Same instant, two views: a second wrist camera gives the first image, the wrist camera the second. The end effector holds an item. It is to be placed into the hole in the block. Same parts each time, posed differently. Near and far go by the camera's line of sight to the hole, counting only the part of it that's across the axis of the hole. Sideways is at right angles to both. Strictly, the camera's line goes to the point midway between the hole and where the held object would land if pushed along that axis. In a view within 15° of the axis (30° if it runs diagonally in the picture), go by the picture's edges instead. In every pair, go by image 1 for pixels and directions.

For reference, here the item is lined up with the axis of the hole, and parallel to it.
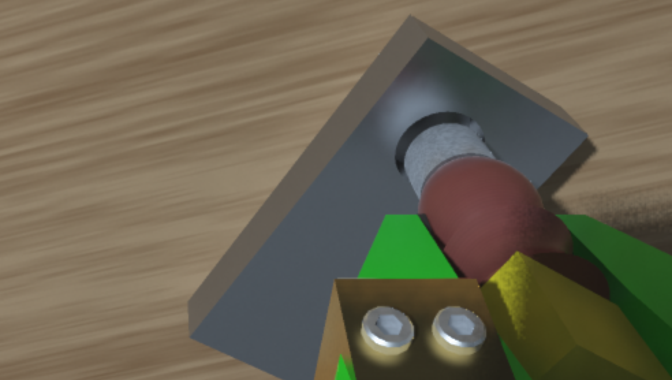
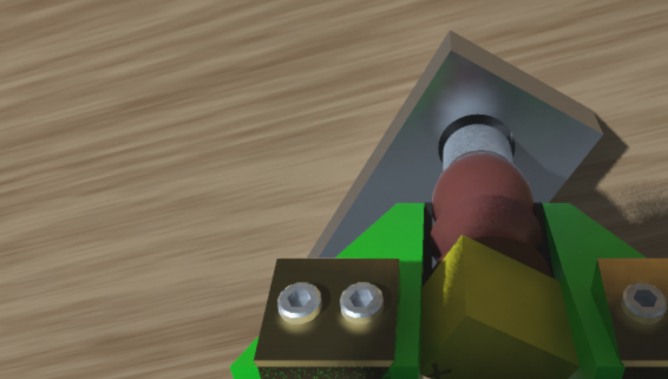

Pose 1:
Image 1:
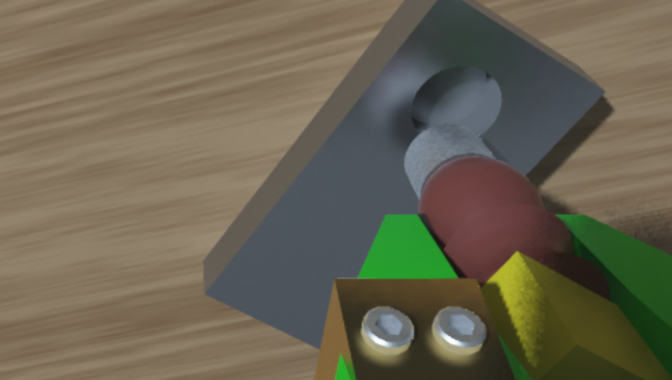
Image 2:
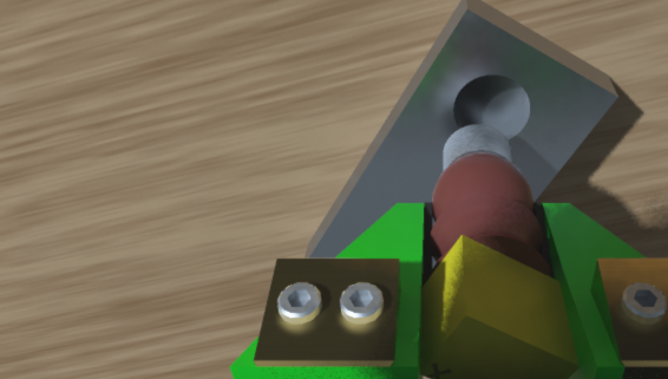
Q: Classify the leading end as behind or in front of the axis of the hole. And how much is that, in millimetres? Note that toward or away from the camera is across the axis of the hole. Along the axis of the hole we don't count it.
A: Behind, 3.8 mm
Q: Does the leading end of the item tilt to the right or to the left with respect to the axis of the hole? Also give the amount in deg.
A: Left, 1 degree
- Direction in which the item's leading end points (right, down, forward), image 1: [0.00, -0.48, 0.88]
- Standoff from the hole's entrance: 6.7 mm

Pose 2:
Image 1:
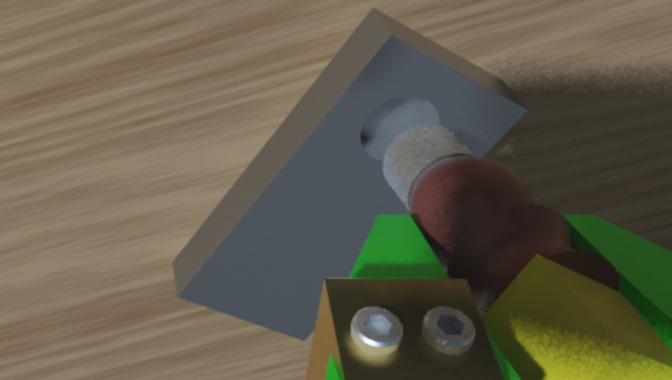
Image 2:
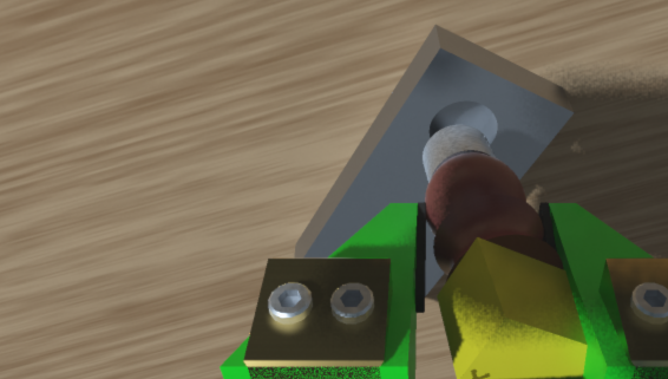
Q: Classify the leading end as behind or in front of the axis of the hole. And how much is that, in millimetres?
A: In front, 8.5 mm
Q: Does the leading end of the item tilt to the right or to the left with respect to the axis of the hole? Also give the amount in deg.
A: Left, 7 degrees
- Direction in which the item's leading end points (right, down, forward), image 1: [-0.16, -0.47, 0.87]
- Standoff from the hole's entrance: 18.8 mm

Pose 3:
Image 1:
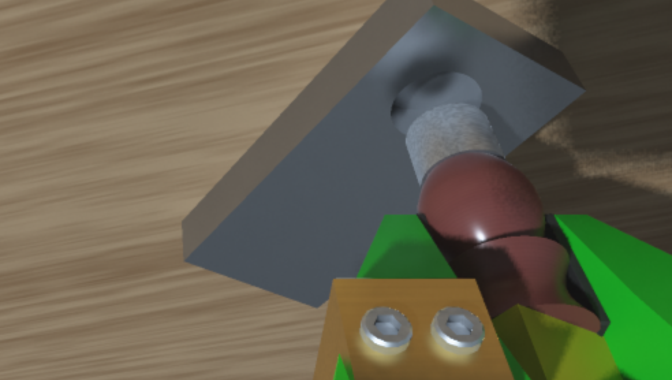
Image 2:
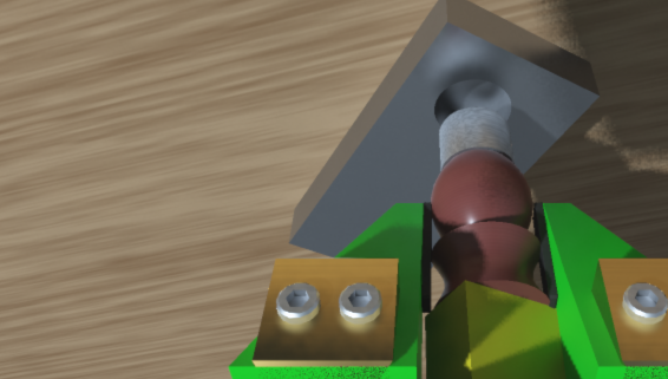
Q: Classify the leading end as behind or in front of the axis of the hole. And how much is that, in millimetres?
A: In front, 0.3 mm
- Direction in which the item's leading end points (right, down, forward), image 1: [-0.03, -0.72, 0.70]
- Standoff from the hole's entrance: 6.8 mm

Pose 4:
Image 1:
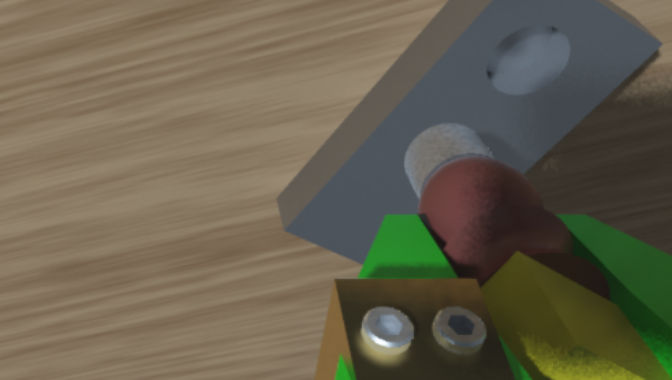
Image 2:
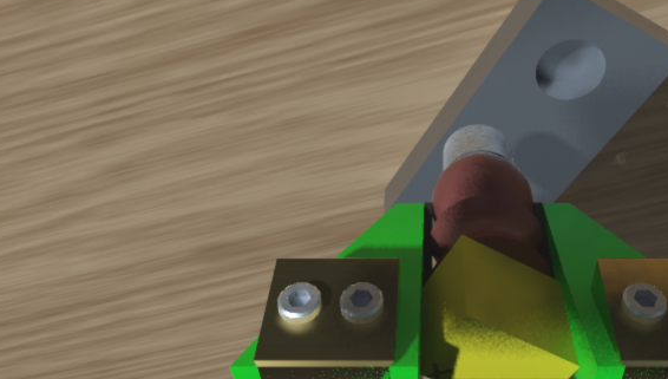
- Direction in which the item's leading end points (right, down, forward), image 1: [0.00, -0.48, 0.88]
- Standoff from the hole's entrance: 23.3 mm

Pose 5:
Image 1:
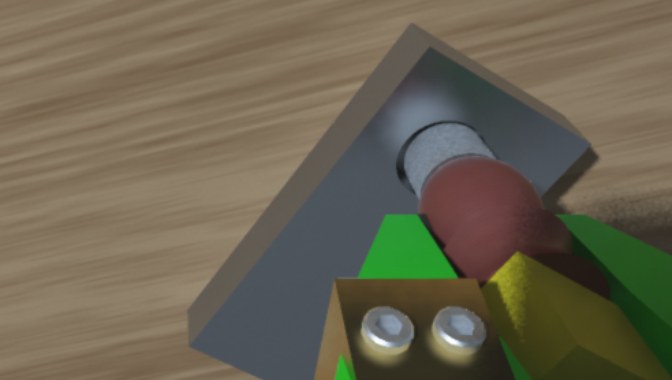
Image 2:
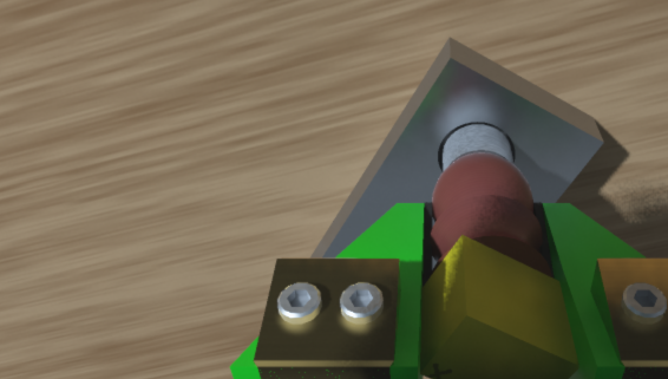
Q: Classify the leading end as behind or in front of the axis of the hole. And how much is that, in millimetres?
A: In front, 0.7 mm
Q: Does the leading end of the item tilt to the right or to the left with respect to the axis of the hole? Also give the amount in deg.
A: 0 degrees
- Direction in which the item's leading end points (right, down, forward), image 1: [0.00, -0.48, 0.88]
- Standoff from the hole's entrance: 0.2 mm
